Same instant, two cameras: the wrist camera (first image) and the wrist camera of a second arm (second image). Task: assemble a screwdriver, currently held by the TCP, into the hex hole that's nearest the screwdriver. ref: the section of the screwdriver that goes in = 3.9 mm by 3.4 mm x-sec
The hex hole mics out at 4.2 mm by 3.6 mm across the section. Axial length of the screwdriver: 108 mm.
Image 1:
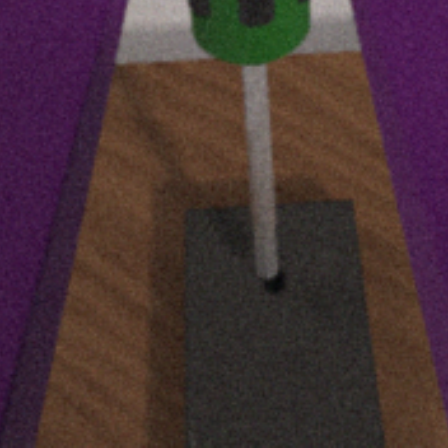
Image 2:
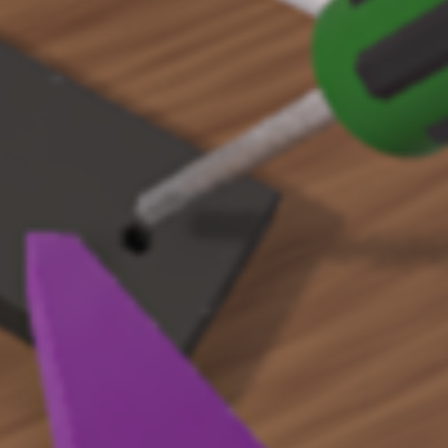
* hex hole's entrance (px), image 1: (274, 279)
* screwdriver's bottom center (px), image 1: (267, 269)
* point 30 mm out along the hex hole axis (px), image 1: (279, 215)
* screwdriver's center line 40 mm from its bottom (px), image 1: (254, 74)
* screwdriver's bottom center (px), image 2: (149, 209)
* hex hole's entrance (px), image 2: (137, 238)
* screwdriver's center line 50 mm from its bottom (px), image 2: (392, 68)
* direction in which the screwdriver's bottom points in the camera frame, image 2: [-0.37, 0.35, 0.86]
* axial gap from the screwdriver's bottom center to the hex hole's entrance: 5.3 mm
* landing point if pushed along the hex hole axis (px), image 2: (144, 230)
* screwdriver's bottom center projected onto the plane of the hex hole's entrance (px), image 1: (266, 279)

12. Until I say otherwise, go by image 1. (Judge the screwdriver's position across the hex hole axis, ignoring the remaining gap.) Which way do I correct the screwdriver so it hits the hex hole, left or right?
right

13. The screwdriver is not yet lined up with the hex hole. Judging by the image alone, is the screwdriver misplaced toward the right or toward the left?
Toward the left

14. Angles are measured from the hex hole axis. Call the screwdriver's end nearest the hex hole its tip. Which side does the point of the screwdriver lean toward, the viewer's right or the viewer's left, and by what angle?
The viewer's right, 5°

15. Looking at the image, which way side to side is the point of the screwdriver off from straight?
Right

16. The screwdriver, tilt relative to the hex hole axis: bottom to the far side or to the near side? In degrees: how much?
near side, 22°

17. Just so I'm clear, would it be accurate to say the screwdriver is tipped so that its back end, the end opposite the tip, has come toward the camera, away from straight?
No

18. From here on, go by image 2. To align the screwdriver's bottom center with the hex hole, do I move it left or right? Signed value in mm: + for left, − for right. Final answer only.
0.5
